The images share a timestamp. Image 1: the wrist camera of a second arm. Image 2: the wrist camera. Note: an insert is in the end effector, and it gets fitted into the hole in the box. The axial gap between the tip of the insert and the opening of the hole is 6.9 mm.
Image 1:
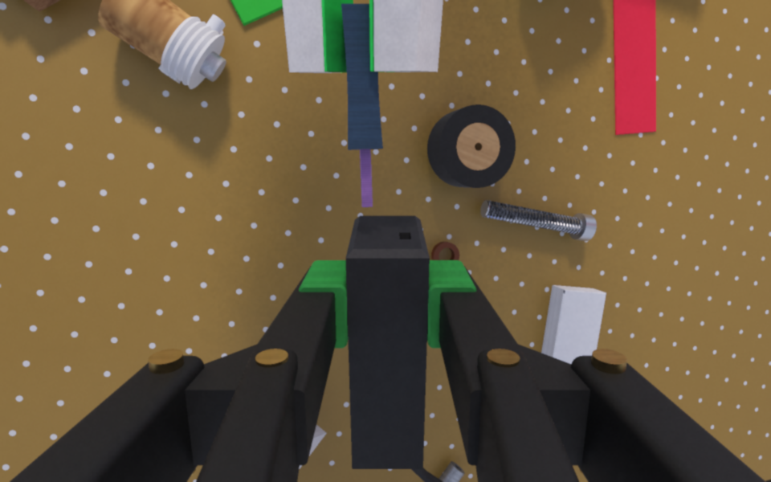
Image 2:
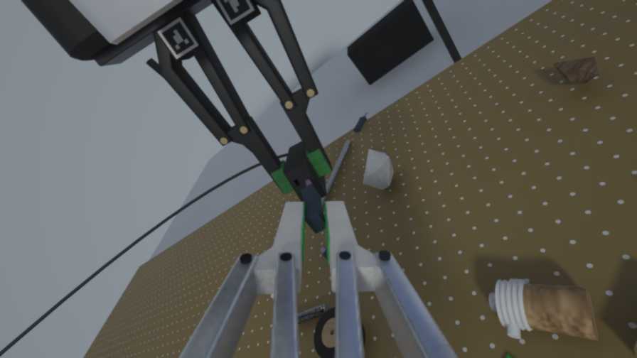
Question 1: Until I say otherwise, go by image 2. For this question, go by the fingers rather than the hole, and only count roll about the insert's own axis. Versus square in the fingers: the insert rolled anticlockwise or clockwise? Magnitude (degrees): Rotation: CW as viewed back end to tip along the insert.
Anticlockwise, 30 degrees

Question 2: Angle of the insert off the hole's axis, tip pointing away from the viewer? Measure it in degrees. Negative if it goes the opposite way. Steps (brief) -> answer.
Tip at (309,182)
30 mm back along its center line: (313,209)
If it were straight, that would be at (308,204)
The difference has a component of 5.1 px away from the viewer
At about 1.6 px/mm, that's 5.1 / 1.6 = 3.2 mm
Its back end leans asin(3.2 / 30) = 6° that way, so its tip points toward the viewer
=> -6

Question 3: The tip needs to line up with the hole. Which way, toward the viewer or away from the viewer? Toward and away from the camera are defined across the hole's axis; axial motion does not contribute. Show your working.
Image 2: tip at (309,182), hole at (296,182)
Image 1: tip at (367,205), hole at (405,235)
Let g be the gap along the axis, d the offset away from image 2's camera, and s the offset to the right in image 2
s ≈ 8.0 mm
In image 2 it looks -1.1 mm out along the axis: 0.41 g + 0.91 d - 0.05 s = -1.1
In image 1 it looks 6.8 mm out along the axis: 0.95 g + 0.27 d + 0.16 s = 6.8
Solving: g = 6.9 mm, d = -3.9 mm
=> Away

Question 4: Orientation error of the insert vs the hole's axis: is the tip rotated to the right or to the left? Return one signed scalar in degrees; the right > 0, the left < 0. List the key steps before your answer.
Tip at (309,182)
30 mm back along its center line: (313,209)
If it were straight, that would be at (308,204)
The difference has a component of 5.7 px to the right
At about 1.82 px/mm, that's 5.7 / 1.82 = 3.1 mm
Its back end leans asin(3.1 / 30) = 6° that way, so its tip points to the left
=> -6

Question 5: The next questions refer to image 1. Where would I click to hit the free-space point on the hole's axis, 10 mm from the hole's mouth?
(405,193)

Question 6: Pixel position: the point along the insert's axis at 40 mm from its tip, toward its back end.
(360,21)

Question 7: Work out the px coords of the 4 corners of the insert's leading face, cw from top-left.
(361,205), (372,204), (372,206), (361,207)

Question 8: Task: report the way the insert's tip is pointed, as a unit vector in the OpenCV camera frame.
[0.03, 0.98, 0.18]

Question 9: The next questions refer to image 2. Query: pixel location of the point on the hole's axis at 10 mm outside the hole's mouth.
(296,188)

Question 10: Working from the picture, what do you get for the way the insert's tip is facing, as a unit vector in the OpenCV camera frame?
[-0.12, -0.49, 0.86]

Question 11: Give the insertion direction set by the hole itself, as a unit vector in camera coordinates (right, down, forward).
[-0.03, -0.39, 0.92]

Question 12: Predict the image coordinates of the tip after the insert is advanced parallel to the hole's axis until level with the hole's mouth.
(309,178)

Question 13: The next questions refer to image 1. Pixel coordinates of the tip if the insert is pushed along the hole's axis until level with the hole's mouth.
(367,234)
